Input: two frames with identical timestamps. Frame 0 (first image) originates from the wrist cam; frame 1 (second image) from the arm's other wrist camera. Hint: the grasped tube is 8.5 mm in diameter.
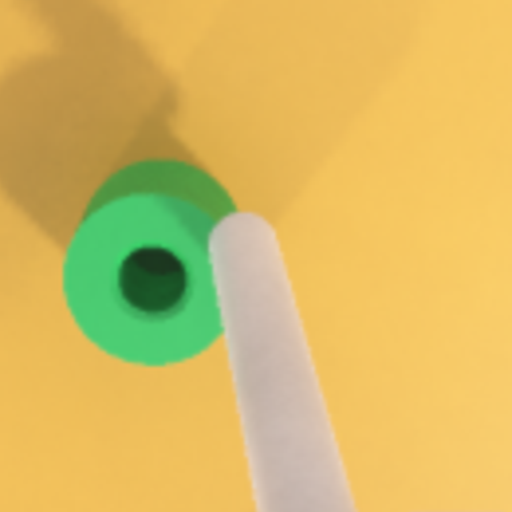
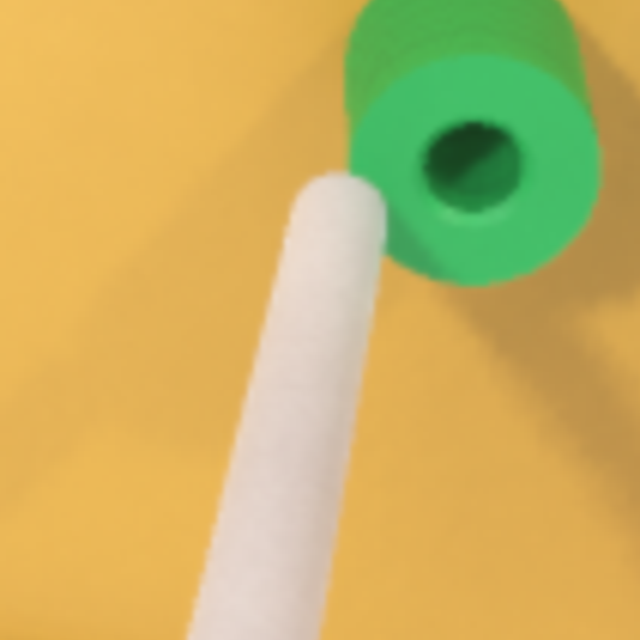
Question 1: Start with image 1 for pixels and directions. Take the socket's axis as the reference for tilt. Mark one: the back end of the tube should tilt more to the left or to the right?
left
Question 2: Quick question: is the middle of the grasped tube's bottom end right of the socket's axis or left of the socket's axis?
Right
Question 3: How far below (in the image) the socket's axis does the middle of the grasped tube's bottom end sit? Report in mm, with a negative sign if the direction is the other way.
-5
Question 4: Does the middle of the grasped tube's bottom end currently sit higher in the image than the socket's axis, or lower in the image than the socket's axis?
Higher
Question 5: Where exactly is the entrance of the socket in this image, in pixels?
(151, 281)
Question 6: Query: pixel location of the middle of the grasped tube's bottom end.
(243, 245)
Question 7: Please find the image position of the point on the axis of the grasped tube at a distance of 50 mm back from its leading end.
(278, 395)
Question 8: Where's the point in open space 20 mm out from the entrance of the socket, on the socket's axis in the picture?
(140, 324)
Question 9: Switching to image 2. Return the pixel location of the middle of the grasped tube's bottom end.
(339, 218)
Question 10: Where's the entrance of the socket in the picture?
(474, 172)
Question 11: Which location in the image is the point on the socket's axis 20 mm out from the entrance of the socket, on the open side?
(486, 281)
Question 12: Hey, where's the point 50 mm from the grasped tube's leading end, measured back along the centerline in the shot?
(286, 481)
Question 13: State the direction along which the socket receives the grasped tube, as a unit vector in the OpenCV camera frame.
[0.02, -0.48, 0.88]
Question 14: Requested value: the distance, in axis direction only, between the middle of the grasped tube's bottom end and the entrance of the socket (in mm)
1 mm
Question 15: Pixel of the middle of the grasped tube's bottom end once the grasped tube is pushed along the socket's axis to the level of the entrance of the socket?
(339, 215)
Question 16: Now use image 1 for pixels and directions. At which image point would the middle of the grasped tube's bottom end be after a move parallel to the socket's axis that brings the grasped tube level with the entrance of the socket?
(243, 244)
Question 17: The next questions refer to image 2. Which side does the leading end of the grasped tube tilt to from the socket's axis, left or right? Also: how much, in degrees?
Right, 5 deg
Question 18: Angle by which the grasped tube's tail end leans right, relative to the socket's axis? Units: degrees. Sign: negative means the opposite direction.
-5
